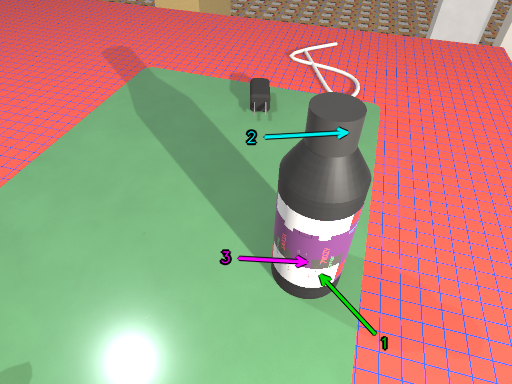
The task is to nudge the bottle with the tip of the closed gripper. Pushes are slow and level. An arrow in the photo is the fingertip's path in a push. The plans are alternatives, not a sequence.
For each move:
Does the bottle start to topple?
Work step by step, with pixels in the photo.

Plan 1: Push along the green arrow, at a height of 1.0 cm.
Center of mass: (315, 215)
Path: (374, 333) to (321, 275)
The push is 1.0 cm up, and the edge of the base is 2.6 cm past the center of mass.
Tipping takes table friction over about 2.6, and most tables have less.
Answer: No

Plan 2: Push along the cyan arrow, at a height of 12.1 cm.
Center of mass: (315, 215)
Path: (265, 137) to (346, 132)
The push is 12.1 cm up, and the edge of the base is 2.6 cm past the center of mass.
Tipping takes table friction over about 0.2, and most tables have more.
Answer: Yes
